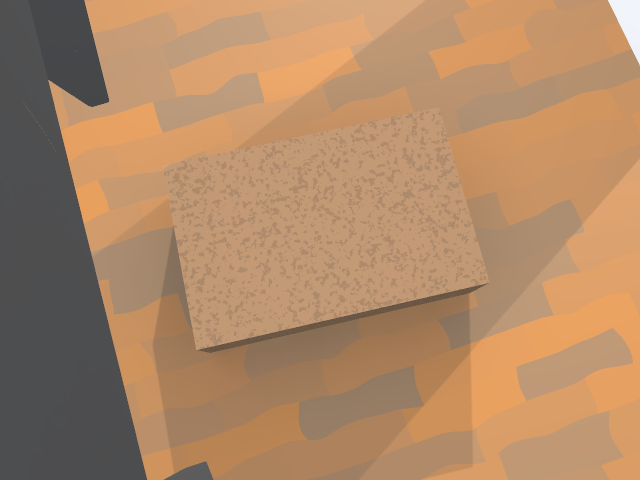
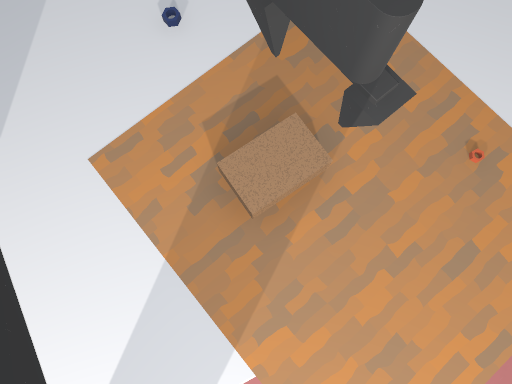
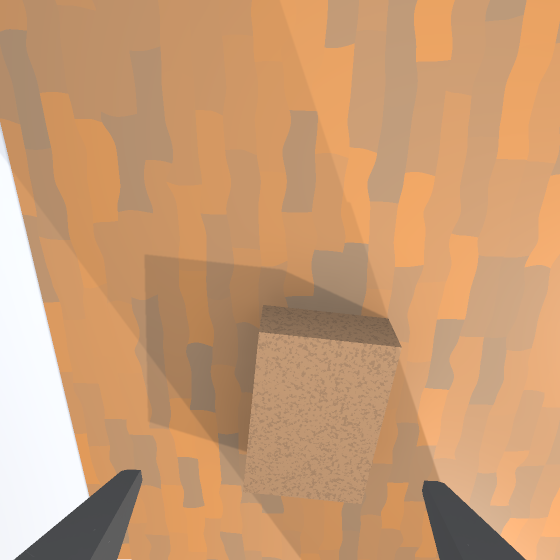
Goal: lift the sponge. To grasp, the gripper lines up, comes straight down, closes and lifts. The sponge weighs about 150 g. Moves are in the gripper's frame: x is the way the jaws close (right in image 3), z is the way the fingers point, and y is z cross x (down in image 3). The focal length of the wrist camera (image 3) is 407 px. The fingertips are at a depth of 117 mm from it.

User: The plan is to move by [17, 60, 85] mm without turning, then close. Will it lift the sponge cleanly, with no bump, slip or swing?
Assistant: Yes

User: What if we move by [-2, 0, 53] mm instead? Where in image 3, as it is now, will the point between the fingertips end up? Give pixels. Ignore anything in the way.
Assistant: [280, 372]

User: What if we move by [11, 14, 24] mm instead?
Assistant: [313, 453]

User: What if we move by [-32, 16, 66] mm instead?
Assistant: [213, 382]

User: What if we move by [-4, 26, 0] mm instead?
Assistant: [266, 540]

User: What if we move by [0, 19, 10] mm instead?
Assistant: [280, 498]

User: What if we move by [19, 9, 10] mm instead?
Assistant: [342, 476]

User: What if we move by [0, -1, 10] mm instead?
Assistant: [282, 451]
